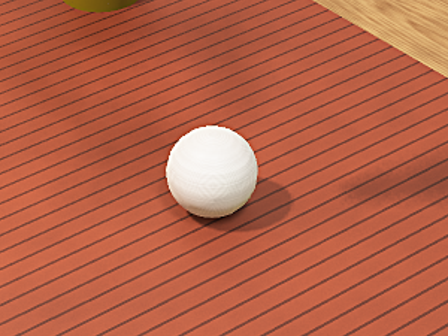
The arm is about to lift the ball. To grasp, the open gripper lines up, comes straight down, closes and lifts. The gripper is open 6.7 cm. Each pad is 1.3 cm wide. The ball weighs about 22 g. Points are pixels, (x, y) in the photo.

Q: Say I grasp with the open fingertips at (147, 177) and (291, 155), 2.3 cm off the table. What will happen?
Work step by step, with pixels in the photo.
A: Way in: clear.
The fingers overlap it by 1.8 cm from their tips.
Width at the pads: 4.0 cm
Once gripped, the pads press on it about 10° from head-on.
Weight: about 22 g
Center of mass: (211, 172), 0.1 cm horizontally from the middle of where it's gripped
The pads can hold that.
Answer: It's held firmly, and lifts cleanly.
